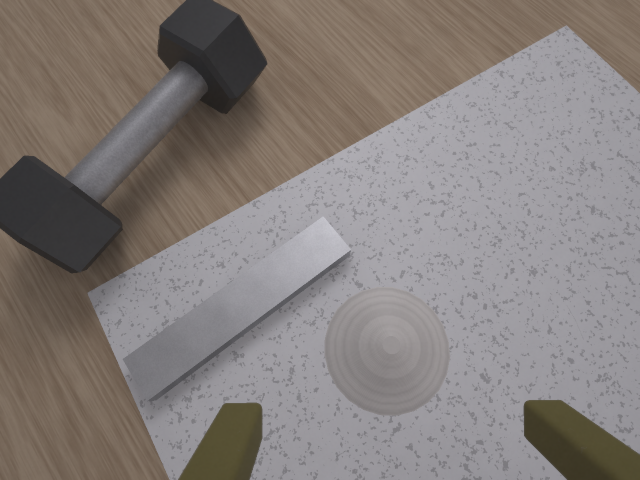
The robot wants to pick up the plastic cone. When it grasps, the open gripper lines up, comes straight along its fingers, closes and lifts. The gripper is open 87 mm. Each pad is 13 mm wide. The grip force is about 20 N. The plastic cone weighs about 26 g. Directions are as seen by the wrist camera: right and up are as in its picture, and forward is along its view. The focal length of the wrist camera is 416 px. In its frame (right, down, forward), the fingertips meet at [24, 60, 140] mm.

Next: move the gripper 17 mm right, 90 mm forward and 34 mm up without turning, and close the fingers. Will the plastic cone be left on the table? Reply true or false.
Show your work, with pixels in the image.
Open fingertips: [315, 289] and [473, 287]
Their height above the table: 21 mm
Way in: clear.
Between the pads: nothing. They close 12 mm to the side of it.
Answer: true
